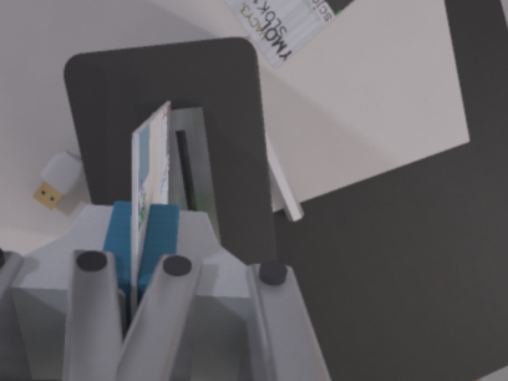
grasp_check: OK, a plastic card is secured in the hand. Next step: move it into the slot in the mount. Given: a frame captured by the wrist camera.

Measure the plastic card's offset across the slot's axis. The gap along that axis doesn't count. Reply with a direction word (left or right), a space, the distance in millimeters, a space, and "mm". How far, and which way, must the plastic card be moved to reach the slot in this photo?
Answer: right 7.8 mm

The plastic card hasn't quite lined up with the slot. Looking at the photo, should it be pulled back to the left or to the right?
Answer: It should be pulled back to the right.

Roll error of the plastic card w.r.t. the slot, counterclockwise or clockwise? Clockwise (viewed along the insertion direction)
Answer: clockwise

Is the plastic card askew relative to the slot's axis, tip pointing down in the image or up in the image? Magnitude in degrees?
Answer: 0 degrees

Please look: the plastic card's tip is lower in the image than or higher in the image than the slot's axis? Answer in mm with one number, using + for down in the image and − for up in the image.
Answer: -9.9

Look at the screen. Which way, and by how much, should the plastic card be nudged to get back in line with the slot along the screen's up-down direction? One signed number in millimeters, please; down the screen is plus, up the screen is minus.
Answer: +9.9 mm
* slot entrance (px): (193, 218)
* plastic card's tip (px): (166, 194)
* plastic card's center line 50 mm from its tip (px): (152, 243)
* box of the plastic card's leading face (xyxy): [162, 106, 170, 273]
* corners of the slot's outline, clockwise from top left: (175, 130), (185, 129), (209, 296), (201, 297)
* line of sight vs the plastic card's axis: 13 degrees
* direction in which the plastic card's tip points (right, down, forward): [-0.10, -0.36, 0.93]

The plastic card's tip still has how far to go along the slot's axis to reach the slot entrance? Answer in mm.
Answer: Unclear when looking along the axis: probably 5 to 24 mm. A look from the side would settle it.
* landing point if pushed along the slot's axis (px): (167, 188)
